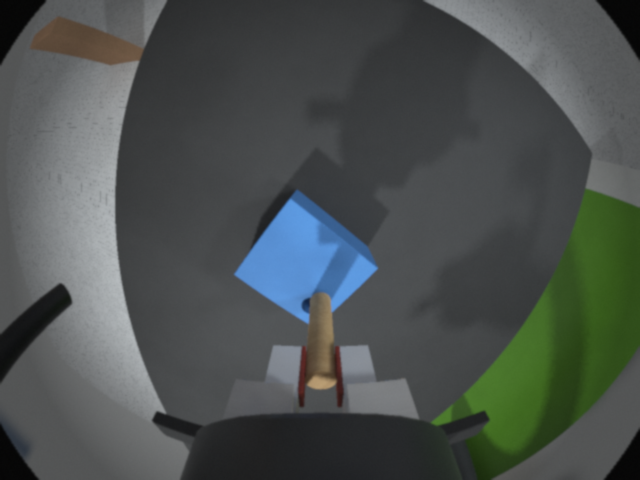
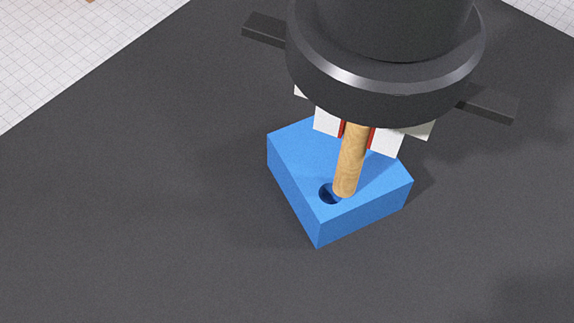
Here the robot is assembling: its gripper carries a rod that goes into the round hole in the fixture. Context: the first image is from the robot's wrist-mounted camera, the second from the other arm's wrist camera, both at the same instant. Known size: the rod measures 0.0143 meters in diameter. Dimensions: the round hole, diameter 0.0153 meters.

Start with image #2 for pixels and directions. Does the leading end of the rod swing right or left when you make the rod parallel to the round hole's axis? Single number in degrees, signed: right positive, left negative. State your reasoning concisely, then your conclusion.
Leading end at x=343, y=187
50 mm back along its center line: x=356, y=138
If it were straight, that would be at x=354, y=141
The difference has a component of 1.4 px right
At about 1.87 px/mm, that's 1.4 / 1.87 = 0.7 mm
Its tail end leans asin(0.7 / 50) = 1° that way, so its leading end points left
Answer: 1

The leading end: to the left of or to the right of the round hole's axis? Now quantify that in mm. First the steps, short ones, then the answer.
Leading end at x=343, y=187, round hole at x=330, y=193
Gap along the axis ≈ 1.9 mm
Pushed straight in, it lands at x=343, y=189
Its miss has a component of 11.7 px right
Scale that way ≈ 1.64 px/mm
Offset = 11.7 / 1.64 = 7.1 mm
Answer: right, 7.1 mm

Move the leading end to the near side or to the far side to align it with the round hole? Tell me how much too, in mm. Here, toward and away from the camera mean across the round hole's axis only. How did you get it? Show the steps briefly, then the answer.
Image #2: leading end at x=343, y=187, round hole at x=330, y=193
Image #1: leading end at x=320, y=301, round hole at x=311, y=306
Let g be the gap along the axis, d the offset away from image #2's camera, and s the offset to the right in image #2
s ≈ 7.1 mm
In image #2 it looks 4.8 mm out along the axis: 0.49 g + 0.87 d - 0.02 s = 4.8
In image #1 it looks -3.8 mm out along the axis: 0.6 g - 0.77 d - 0.2 s = -3.8
Solving: g = 1.9 mm, d = 4.6 mm
Answer: near side, 4.6 mm

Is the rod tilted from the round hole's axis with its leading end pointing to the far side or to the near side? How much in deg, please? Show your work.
Leading end at x=343, y=187
50 mm back along its center line: x=356, y=138
If it were straight, that would be at x=354, y=141
The difference has a component of 3.5 px to the far side
At about 1.52 px/mm, that's 3.5 / 1.52 = 2.3 mm
Its tail end leans asin(2.3 / 50) = 3° that way, so its leading end points to the near side
Answer: near side, 3 degrees

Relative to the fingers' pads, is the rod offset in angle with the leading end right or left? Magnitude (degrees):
0 degrees
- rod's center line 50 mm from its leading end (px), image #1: x=320, y=352
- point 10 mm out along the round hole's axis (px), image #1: x=311, y=314
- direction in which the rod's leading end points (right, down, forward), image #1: [0.00, -0.32, 0.95]
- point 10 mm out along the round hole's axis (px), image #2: x=332, y=185
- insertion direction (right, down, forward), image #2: [-0.02, 0.53, 0.85]
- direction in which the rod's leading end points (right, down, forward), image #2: [-0.05, 0.57, 0.82]
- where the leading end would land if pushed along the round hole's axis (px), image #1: x=320, y=299

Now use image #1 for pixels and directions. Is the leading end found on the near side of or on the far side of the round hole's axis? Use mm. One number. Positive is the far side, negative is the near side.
-6.1

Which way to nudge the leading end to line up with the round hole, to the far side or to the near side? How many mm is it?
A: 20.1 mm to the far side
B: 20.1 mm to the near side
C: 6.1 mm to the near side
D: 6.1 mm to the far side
D
